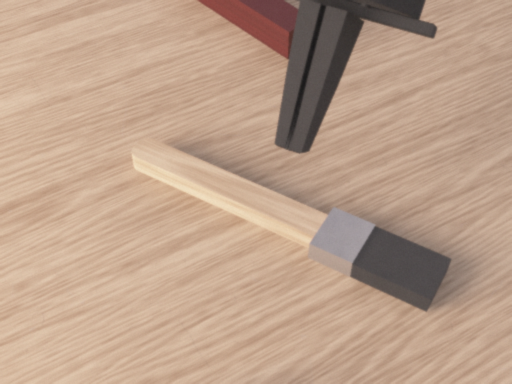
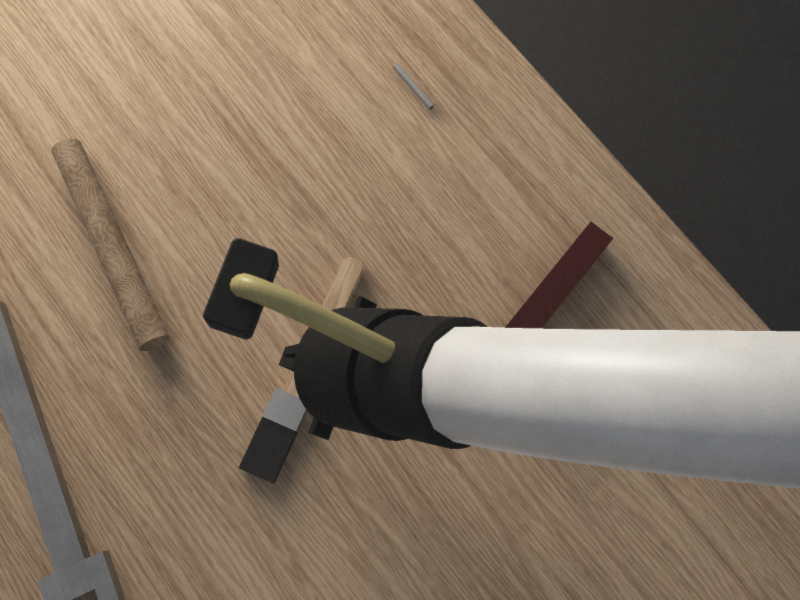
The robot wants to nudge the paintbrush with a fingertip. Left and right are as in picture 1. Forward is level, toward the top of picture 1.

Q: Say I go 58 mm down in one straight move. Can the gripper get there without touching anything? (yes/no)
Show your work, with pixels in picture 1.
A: Path of the gripper's tip: [291, 149] to [287, 220]
Height above the table: 66 mm to 8 mm
After 50 mm, a finger hits the paintbrush at [289, 209].
Answer: no
